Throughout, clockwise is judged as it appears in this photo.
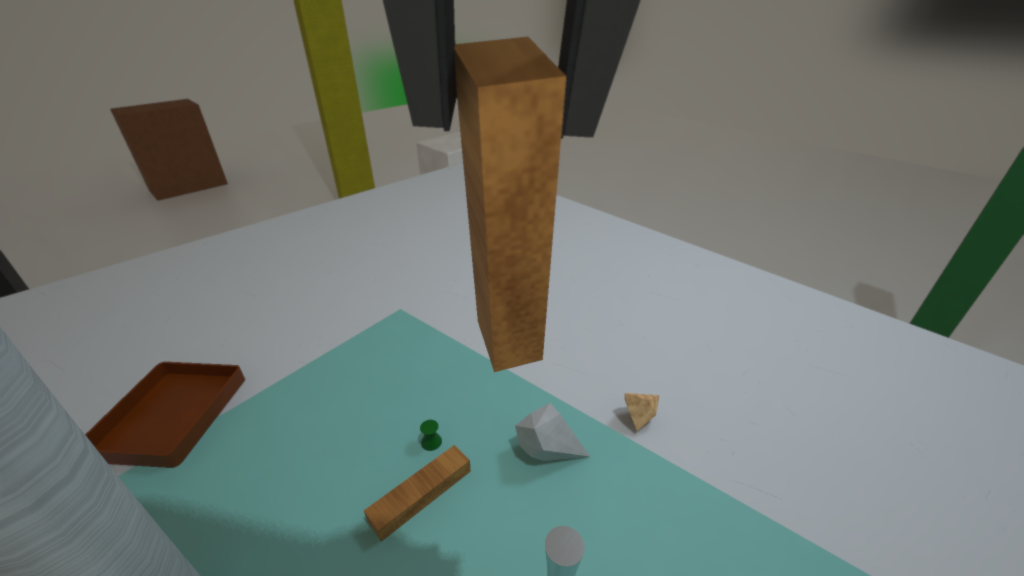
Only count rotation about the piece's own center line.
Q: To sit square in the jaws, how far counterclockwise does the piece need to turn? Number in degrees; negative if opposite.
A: -17
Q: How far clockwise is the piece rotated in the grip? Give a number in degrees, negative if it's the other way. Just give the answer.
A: -17
